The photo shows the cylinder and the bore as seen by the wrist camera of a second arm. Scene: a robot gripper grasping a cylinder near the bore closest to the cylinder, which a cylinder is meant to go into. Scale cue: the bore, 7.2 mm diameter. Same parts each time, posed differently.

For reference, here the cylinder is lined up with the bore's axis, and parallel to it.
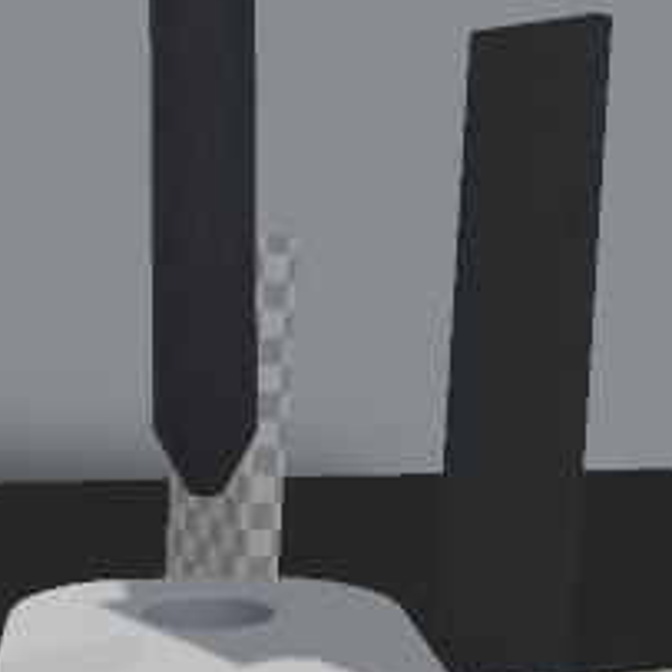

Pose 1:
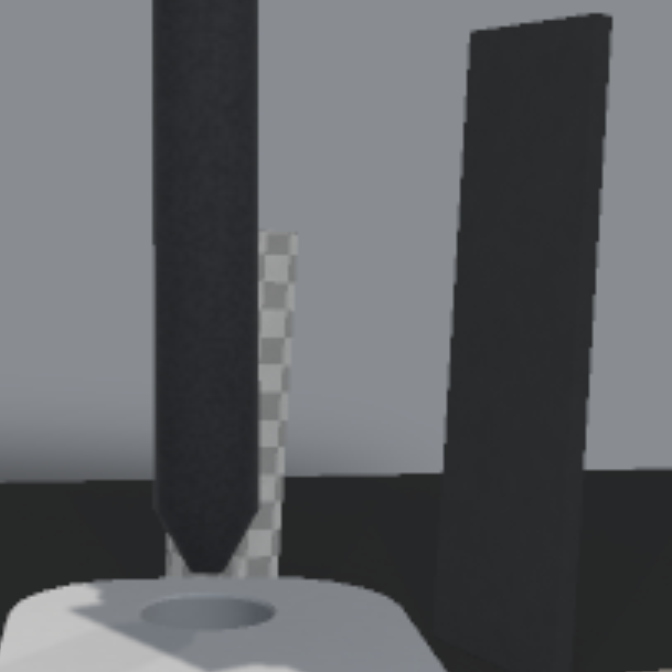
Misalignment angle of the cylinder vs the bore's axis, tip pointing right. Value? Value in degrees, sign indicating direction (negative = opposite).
-0.2
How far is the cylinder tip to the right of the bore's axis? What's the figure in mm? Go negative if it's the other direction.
0
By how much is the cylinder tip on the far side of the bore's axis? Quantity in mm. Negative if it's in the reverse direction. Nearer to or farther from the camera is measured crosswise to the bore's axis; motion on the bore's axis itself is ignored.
0
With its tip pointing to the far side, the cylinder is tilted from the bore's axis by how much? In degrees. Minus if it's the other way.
0.3
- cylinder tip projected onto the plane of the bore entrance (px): (207,610)
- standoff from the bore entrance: 2 mm

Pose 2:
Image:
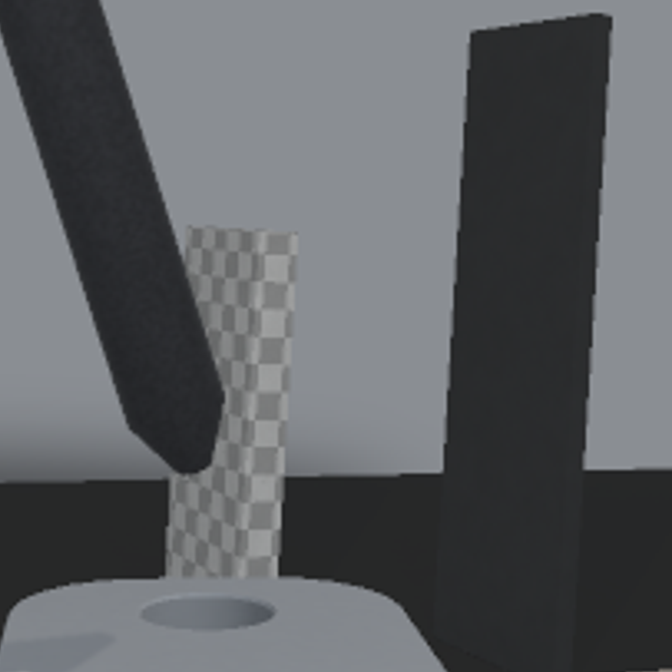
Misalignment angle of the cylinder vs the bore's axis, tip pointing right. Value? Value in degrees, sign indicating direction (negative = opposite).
17.1
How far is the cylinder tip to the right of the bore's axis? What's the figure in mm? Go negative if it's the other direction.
-1
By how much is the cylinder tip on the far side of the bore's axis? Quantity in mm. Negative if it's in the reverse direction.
2
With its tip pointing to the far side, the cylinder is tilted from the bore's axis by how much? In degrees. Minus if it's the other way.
4.1
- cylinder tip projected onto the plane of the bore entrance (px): (196,601)
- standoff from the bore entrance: 7 mm

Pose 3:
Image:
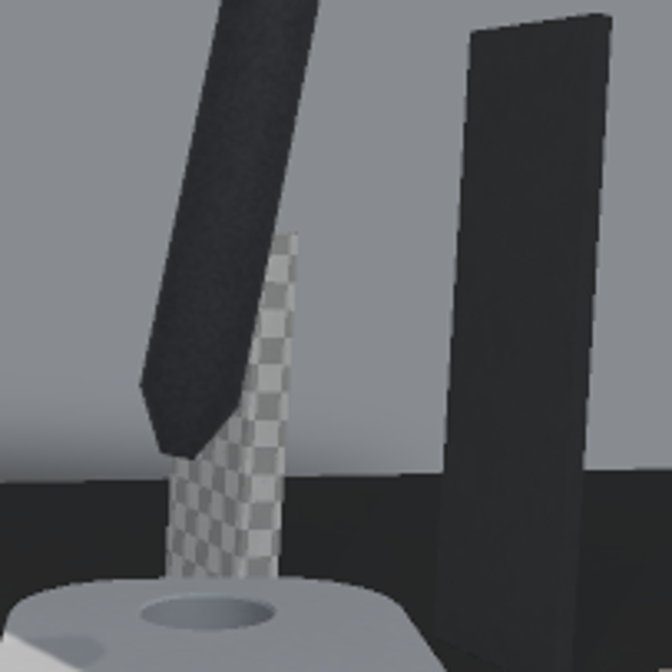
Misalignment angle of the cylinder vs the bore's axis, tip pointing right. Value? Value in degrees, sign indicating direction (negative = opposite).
-12.0
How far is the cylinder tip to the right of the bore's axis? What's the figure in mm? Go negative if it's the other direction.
-2
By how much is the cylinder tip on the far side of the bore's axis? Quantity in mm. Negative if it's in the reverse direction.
2
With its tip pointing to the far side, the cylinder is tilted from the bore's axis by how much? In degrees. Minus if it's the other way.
-11.3
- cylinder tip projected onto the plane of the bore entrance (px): (177,601)
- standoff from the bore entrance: 8 mm

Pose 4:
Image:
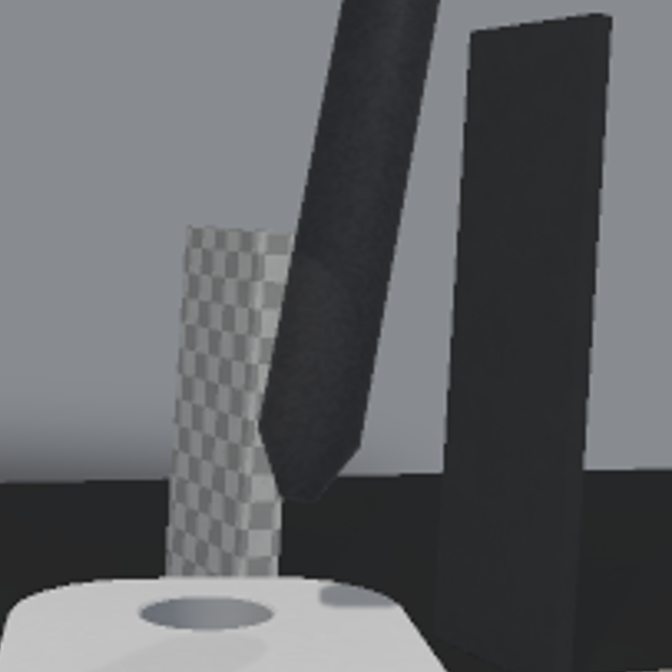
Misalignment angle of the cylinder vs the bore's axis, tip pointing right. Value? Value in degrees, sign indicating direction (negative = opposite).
-11.5
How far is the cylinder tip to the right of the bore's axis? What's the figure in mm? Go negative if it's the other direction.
5
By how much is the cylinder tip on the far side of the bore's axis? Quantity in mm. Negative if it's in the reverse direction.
0
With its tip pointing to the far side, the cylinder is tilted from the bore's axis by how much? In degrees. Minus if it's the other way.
-17.2
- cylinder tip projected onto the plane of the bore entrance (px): (297,609)
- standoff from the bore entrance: 6 mm
